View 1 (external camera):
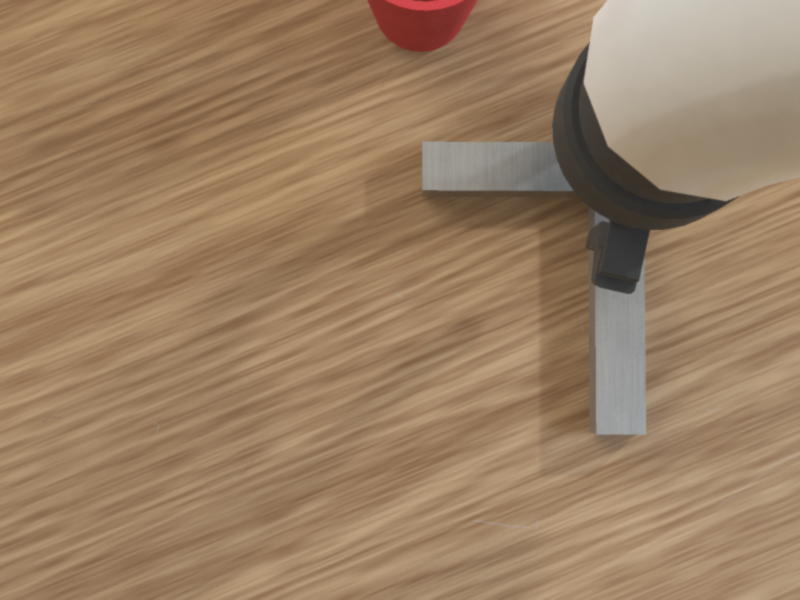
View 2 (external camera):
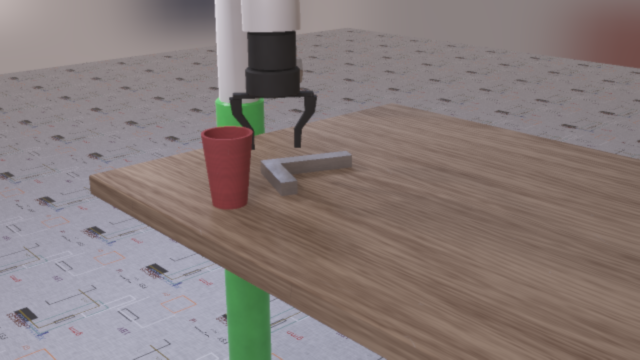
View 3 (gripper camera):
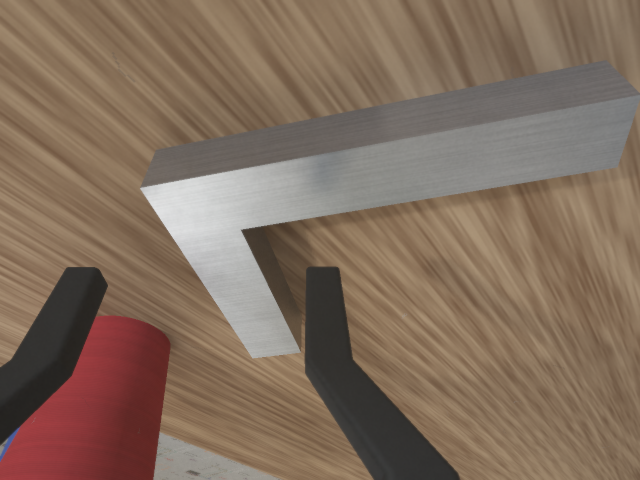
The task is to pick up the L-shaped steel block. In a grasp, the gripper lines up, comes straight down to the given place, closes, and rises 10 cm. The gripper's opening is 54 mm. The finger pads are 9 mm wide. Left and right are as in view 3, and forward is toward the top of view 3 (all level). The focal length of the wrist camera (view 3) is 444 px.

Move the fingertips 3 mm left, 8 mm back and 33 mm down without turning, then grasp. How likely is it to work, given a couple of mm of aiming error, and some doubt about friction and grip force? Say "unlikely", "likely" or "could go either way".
could go either way
